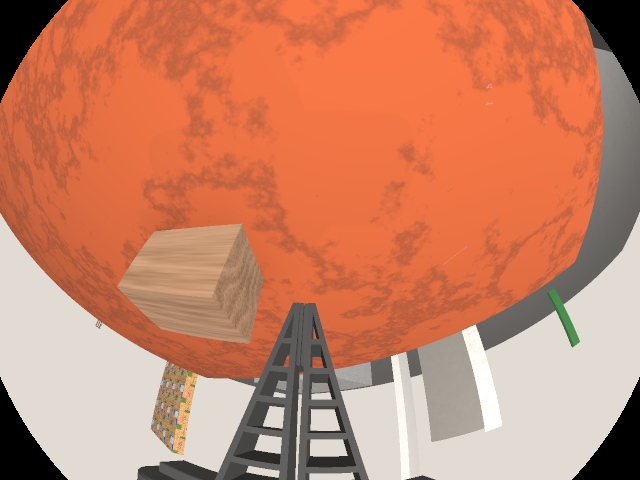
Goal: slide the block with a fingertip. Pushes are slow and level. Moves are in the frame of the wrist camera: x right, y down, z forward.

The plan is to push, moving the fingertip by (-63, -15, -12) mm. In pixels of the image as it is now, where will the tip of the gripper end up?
(191, 283)

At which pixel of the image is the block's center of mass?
(193, 284)

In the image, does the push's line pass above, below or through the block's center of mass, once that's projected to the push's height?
Above it

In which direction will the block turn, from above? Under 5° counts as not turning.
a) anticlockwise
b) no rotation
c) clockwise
a

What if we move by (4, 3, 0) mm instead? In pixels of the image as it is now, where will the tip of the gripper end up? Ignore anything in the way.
(312, 315)

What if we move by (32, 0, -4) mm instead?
(364, 311)

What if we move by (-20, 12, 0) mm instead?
(270, 328)

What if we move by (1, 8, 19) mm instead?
(309, 313)

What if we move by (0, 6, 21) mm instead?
(307, 308)

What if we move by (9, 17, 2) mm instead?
(321, 336)

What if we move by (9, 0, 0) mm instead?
(320, 310)

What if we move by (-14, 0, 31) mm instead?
(288, 295)
